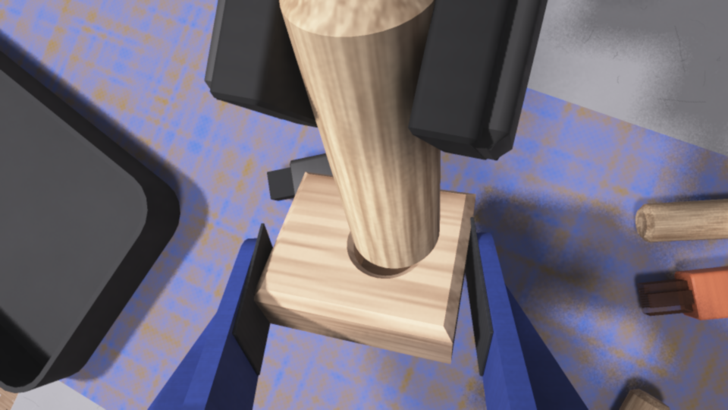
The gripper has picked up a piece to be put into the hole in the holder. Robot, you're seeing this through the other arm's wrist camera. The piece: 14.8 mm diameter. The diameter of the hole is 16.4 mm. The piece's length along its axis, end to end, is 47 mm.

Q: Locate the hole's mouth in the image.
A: (386, 241)

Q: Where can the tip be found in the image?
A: (396, 234)

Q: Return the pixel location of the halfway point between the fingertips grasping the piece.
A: (362, 131)

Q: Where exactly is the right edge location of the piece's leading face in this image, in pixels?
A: (427, 229)

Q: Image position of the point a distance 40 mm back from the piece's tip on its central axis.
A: (366, 35)

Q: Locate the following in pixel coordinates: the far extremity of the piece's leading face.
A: (392, 208)

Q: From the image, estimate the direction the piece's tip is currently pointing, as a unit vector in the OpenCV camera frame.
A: [0.13, 0.55, 0.82]

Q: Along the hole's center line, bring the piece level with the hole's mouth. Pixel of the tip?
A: (404, 297)

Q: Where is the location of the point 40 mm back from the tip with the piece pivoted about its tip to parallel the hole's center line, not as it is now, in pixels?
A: (368, 26)

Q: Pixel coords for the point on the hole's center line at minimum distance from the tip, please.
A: (374, 171)

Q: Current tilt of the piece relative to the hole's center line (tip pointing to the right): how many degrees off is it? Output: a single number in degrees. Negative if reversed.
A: 0

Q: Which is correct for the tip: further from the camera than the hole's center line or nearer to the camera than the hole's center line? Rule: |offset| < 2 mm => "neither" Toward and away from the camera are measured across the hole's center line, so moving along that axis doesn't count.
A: nearer

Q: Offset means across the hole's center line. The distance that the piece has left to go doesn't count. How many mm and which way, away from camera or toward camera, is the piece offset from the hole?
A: 14.8 mm toward the camera.

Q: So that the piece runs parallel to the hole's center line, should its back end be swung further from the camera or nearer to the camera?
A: further

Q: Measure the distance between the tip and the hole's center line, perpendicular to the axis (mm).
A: 15.0 mm
